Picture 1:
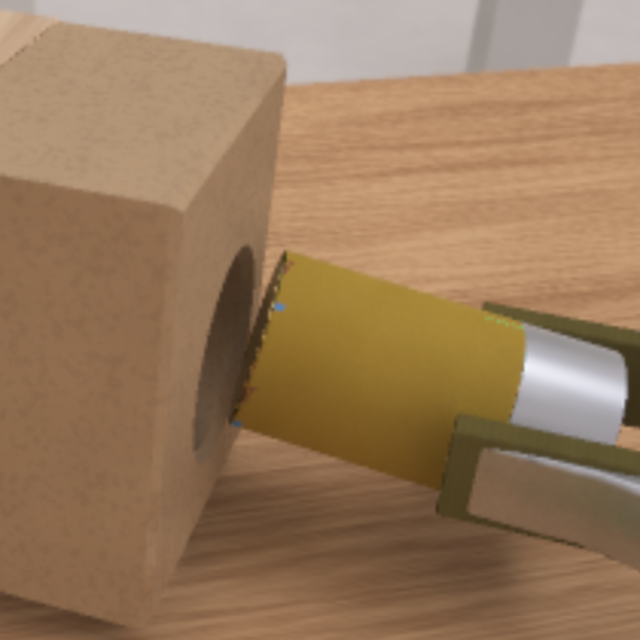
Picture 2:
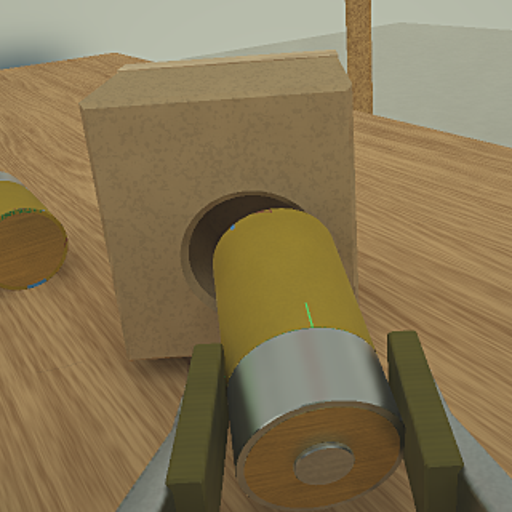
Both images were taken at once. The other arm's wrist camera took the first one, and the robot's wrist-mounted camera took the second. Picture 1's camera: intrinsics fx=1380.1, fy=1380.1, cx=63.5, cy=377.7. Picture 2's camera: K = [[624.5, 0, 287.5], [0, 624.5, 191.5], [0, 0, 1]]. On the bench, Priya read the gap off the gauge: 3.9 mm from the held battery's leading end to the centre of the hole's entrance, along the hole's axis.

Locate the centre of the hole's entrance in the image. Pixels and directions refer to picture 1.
(225, 355)

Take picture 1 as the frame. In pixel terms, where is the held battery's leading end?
(255, 337)

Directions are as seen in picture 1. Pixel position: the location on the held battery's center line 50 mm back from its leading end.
(525, 421)

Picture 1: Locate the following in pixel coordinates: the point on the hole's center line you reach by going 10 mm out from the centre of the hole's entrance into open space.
(280, 367)

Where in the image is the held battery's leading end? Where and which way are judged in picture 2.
(274, 258)

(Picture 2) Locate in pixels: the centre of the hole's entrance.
(253, 258)

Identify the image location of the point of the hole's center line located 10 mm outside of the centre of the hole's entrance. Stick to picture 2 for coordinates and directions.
(251, 276)

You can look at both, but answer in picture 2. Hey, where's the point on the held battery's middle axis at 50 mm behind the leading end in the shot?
(311, 412)

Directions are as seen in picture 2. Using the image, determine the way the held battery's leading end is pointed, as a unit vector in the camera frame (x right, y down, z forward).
[-0.17, -0.53, 0.83]

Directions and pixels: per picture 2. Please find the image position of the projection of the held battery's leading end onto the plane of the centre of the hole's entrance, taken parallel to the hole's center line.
(274, 252)

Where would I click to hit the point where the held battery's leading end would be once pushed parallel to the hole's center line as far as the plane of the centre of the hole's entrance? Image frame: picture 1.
(234, 332)

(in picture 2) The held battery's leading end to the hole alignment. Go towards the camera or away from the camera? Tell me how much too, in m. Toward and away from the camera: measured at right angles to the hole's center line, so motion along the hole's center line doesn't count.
Away, 0.002 m

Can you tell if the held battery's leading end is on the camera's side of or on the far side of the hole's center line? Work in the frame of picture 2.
Camera's side

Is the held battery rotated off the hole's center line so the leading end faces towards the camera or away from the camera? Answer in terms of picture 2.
Towards

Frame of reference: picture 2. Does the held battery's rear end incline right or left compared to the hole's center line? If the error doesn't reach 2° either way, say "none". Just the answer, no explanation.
Right

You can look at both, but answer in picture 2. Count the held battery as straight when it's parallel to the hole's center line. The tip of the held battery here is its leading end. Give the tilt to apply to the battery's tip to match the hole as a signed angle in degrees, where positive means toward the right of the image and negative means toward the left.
+9°
